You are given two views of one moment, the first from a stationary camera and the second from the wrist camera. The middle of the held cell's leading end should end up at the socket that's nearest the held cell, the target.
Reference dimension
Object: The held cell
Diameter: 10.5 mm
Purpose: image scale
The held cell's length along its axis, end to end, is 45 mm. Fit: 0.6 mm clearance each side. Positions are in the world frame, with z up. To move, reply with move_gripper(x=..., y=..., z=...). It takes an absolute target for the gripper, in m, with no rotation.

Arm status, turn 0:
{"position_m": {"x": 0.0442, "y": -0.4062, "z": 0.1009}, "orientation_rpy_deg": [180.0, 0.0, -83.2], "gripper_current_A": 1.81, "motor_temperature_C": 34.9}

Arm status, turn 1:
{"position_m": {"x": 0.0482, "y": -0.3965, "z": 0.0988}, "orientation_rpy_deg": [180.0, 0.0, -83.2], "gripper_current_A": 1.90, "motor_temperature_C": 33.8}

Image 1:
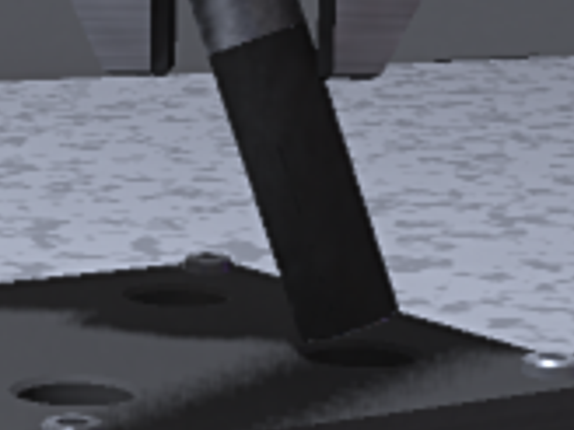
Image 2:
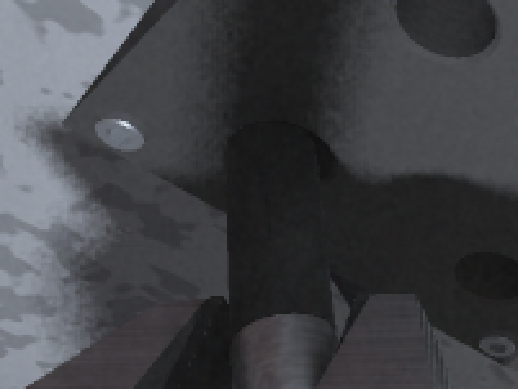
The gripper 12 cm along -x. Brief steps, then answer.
Now at {"x": 0.0482, "y": -0.3965, "z": 0.0988}
Move by {"x": -0.1200, "y": 0.0000, "z": 0.0000}
x: 0.0482 - 0.1200 = -0.0718
y: -0.3965 + 0.0000 = -0.3965
z: 0.0988 + 0.0000 = 0.0988
=> move_gripper(x=-0.0718, y=-0.3965, z=0.0988)
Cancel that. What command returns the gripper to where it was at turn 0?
move_gripper(x=0.0442, y=-0.4062, z=0.1009)
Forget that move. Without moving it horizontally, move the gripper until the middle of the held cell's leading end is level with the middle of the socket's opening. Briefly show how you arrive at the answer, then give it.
Now at {"x": 0.0482, "y": -0.3965, "z": 0.0988}
Move by {"x": 0.0000, "y": 0.0000, "z": -0.0038}
x: 0.0482 + 0.0000 = 0.0482
y: -0.3965 + 0.0000 = -0.3965
z: 0.0988 - 0.0038 = 0.0950
=> move_gripper(x=0.0482, y=-0.3965, z=0.0950)
